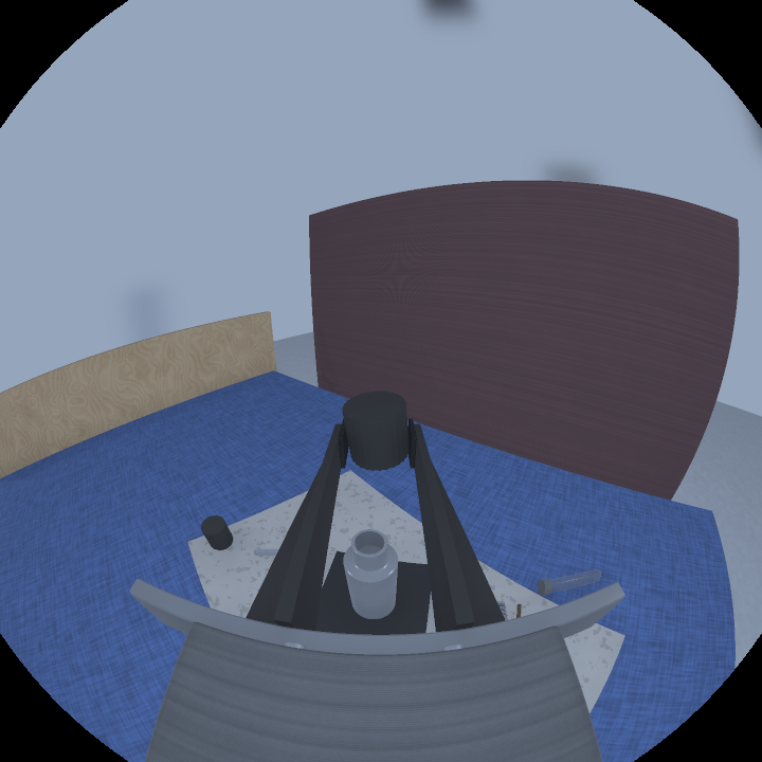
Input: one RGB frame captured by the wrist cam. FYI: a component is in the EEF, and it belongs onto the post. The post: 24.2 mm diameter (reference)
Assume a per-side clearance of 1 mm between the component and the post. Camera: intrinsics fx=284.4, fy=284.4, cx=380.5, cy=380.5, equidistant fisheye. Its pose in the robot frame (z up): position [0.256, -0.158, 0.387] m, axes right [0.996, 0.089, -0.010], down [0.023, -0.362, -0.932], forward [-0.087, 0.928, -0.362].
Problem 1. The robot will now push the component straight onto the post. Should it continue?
Not yet. Swing the component's rear end 5° to the right, pivoting on its leading end. Shift the component 8.1 mm to the left and 8.0 mm toward the viewer. Then slide it straight on.
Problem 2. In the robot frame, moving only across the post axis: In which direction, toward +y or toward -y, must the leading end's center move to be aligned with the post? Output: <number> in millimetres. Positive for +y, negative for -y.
-9.0
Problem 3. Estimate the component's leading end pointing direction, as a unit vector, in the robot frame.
[0.08, 0.04, -1.00]
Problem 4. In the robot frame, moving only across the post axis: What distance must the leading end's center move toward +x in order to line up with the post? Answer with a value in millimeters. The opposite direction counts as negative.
-6.9
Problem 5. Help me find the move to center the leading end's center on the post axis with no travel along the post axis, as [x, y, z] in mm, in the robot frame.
[-6.9, -9.0, 0.0]
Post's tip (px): (369, 542)
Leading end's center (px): (379, 451)
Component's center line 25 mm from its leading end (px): (374, 411)
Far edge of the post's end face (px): (369, 529)
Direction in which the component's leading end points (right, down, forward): [0.10, 0.92, 0.39]
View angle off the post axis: 36°
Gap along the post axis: 70.0 mm
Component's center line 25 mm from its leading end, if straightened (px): (379, 410)
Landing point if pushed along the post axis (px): (381, 533)
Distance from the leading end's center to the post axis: 11.4 mm
